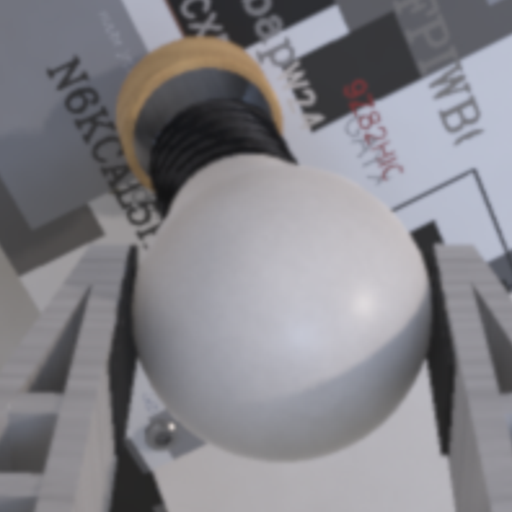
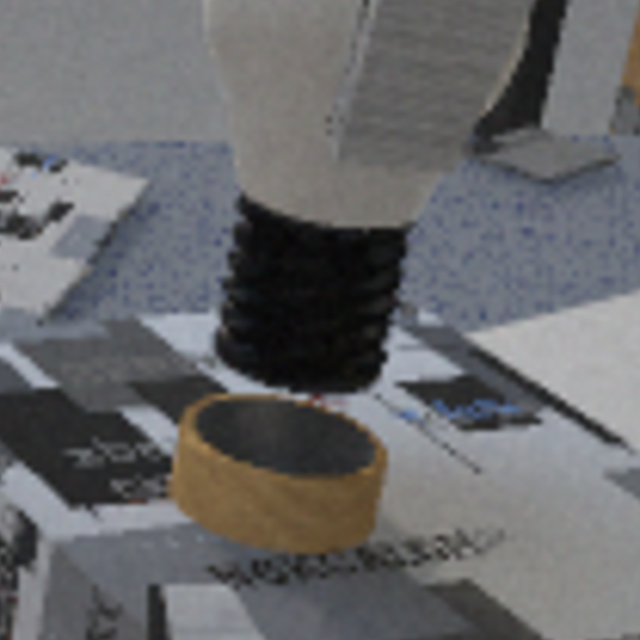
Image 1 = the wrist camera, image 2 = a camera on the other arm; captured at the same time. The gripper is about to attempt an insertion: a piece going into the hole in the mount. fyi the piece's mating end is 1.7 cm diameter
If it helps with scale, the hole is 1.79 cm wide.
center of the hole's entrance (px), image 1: x=204, y=134
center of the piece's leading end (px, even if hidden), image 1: x=215, y=159
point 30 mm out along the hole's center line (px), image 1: x=253, y=250
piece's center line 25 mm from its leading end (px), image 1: x=259, y=261
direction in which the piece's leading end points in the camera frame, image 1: [-0.22, -0.37, 0.90]
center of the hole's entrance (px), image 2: x=284, y=435
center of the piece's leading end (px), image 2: x=296, y=362
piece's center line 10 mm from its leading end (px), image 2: x=314, y=265
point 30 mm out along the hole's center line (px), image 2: x=341, y=143
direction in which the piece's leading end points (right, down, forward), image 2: [-0.13, 0.92, 0.36]
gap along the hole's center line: 8 mm
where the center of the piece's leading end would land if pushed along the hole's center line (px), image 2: x=282, y=435
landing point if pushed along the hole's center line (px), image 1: x=204, y=132
